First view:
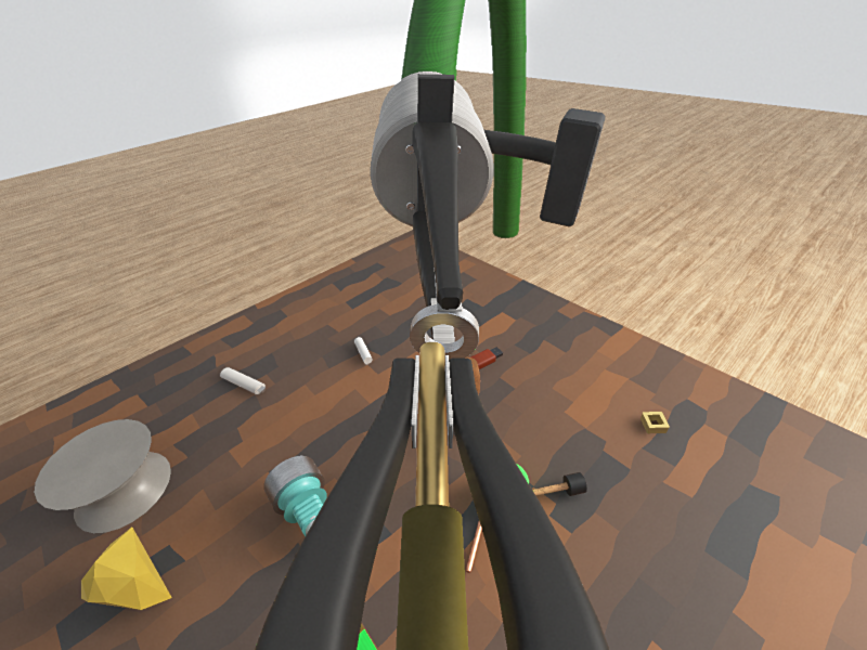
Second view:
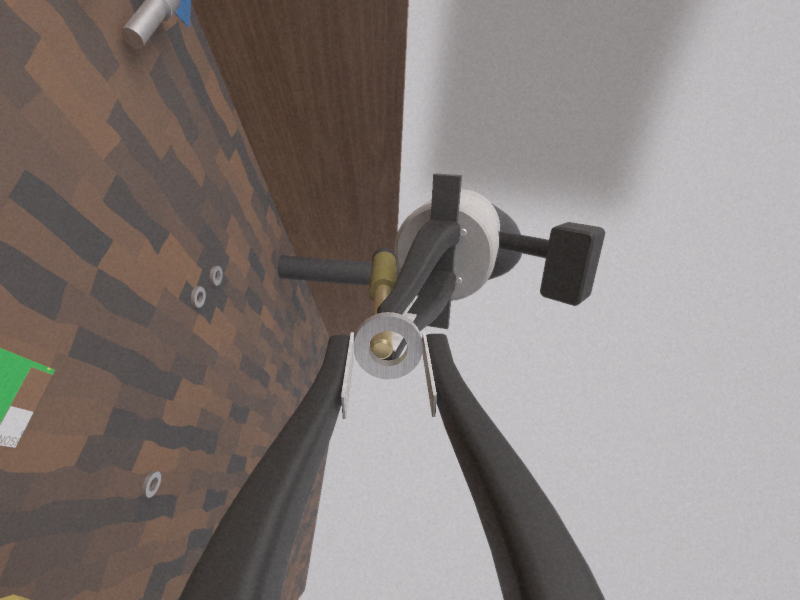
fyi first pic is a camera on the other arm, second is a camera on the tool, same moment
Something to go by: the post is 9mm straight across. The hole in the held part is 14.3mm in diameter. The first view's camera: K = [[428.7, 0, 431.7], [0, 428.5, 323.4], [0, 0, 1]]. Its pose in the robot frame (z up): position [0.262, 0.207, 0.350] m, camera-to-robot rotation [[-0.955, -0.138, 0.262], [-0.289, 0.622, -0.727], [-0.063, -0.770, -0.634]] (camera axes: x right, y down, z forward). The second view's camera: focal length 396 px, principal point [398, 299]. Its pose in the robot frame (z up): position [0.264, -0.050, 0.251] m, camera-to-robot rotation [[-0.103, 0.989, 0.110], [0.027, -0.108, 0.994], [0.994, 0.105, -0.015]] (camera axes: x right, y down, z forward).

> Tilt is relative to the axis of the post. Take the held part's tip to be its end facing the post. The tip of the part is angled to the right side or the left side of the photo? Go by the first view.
It is angled to the left side.
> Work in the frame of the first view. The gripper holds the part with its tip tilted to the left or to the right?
The tip is tilted to the left.
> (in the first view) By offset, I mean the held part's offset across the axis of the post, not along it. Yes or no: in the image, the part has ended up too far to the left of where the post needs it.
No
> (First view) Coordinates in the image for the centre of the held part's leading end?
[444, 339]
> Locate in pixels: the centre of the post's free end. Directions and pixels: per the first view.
[432, 348]
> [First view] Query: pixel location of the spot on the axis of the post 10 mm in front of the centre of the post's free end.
[432, 328]
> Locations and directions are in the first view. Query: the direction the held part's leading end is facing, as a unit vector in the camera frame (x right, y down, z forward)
[-0.07, 0.68, -0.73]
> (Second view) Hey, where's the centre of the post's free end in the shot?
[381, 350]
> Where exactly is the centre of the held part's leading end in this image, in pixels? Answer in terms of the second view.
[388, 343]
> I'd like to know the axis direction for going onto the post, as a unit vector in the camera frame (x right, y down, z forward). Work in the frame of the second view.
[-0.02, -0.39, 0.92]
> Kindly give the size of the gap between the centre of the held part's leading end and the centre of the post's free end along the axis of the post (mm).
2.0 mm
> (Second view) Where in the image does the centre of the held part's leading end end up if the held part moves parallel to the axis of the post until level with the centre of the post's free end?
[388, 340]
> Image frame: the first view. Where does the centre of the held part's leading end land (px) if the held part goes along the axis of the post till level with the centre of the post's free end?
[444, 342]
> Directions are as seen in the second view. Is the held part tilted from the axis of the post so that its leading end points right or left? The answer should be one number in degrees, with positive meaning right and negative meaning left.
1.0
